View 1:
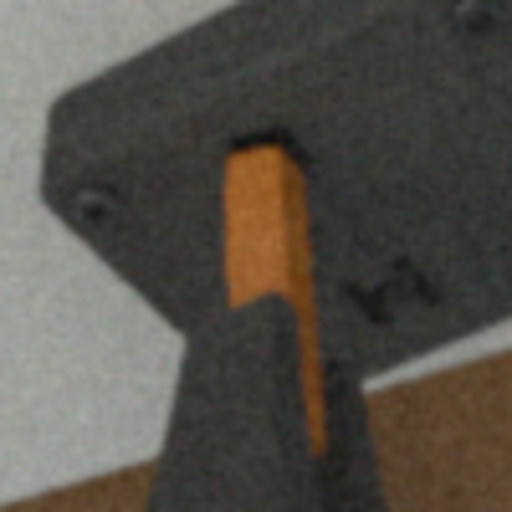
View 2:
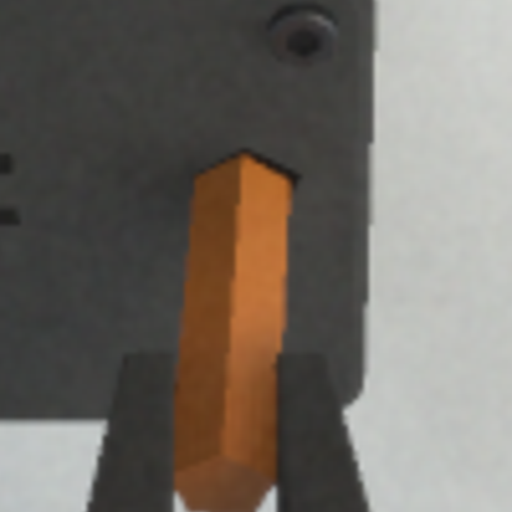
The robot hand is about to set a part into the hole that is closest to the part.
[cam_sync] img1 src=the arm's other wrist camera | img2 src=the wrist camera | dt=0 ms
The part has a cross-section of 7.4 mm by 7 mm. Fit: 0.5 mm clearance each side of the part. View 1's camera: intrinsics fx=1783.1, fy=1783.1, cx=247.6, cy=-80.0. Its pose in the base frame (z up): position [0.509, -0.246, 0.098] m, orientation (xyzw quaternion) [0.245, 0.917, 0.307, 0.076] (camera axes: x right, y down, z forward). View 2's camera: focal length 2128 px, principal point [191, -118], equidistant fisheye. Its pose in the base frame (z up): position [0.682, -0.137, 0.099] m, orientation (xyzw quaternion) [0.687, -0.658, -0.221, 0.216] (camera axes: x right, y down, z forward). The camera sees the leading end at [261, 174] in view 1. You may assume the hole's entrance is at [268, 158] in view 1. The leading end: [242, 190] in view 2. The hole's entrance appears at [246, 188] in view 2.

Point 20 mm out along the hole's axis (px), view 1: [273, 326]
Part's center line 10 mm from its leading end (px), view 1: [266, 257]
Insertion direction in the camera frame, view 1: [-0.01, -0.60, 0.80]
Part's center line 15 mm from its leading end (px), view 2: [232, 332]
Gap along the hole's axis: 1.2 mm
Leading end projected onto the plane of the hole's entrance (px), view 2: [242, 179]
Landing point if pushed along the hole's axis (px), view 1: [261, 165]
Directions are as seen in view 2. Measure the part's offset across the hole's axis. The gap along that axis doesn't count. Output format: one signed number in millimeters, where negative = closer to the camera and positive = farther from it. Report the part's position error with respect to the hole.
-1.0
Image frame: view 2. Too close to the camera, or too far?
Too close.
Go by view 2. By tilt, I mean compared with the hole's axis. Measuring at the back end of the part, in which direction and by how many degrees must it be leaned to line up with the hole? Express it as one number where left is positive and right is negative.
-3°
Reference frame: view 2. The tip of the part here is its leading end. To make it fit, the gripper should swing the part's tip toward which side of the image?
Left
